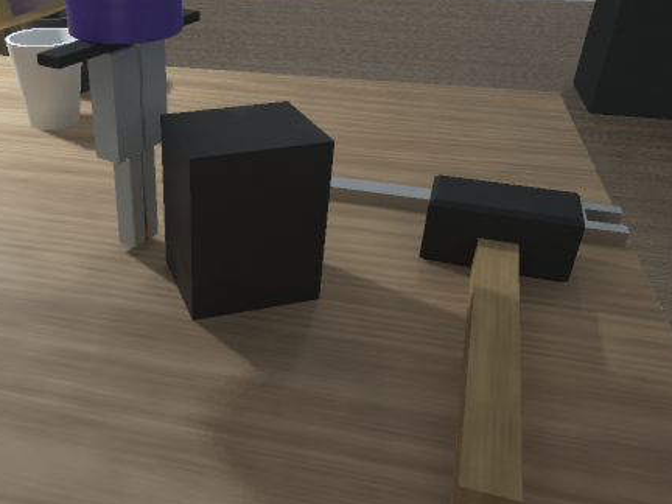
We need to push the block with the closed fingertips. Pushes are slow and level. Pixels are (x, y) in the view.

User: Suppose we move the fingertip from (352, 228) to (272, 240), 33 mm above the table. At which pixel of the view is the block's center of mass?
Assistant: (241, 208)

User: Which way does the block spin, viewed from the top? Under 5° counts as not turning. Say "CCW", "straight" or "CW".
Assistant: CW
